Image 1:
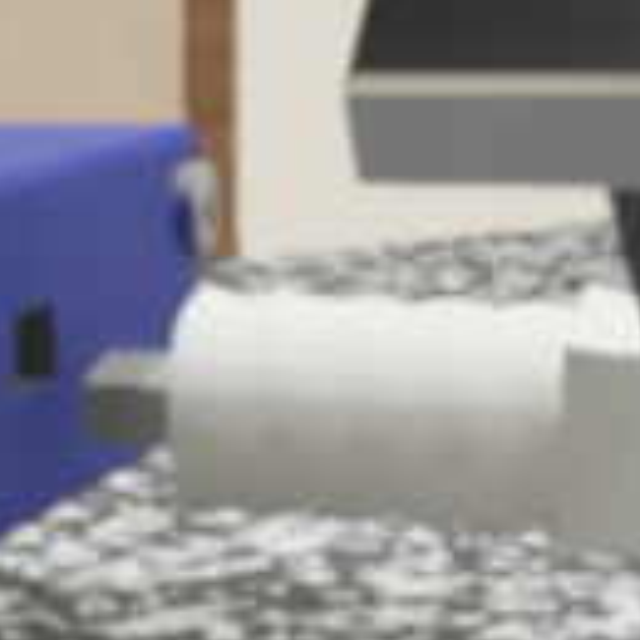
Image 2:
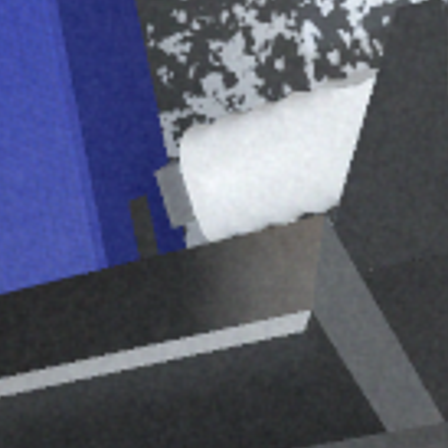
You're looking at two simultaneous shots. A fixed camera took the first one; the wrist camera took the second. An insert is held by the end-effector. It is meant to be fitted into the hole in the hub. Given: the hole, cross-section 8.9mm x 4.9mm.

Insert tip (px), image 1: (96, 396)
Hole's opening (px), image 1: (35, 348)
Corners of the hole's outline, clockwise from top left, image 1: (14, 316), (55, 300), (55, 378), (15, 397)
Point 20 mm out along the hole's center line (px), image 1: (361, 356)
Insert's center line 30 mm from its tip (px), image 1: (590, 421)
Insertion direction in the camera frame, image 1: [-0.96, -0.01, 0.29]
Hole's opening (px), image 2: (144, 231)
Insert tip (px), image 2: (169, 195)
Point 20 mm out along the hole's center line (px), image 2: (278, 197)
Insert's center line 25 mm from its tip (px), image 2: (334, 142)
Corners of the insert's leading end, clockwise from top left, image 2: (154, 171), (166, 163), (183, 218), (172, 228)
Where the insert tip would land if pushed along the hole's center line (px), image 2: (151, 200)
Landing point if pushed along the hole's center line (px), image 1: (51, 395)
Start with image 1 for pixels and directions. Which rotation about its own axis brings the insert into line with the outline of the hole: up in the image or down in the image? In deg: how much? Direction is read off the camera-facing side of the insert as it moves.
Up, 7 deg
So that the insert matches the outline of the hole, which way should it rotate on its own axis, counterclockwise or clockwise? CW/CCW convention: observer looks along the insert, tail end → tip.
Clockwise
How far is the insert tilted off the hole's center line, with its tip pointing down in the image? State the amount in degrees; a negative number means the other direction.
-1
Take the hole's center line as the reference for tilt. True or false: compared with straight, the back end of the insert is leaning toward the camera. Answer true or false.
false
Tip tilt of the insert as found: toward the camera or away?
As found, the tip is tilted 3° toward the camera.
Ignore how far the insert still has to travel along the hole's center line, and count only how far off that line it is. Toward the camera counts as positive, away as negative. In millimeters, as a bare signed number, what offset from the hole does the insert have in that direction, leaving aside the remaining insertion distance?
-3.9
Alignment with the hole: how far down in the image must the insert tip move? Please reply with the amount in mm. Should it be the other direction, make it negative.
-2.8
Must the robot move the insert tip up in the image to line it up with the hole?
Yes
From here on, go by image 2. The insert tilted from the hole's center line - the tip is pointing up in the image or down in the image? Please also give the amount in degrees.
Down, 3 deg
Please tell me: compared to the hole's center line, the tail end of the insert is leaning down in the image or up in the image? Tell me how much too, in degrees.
Up, 3 deg
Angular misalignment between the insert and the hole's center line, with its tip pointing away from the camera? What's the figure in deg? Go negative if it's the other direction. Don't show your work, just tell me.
-1
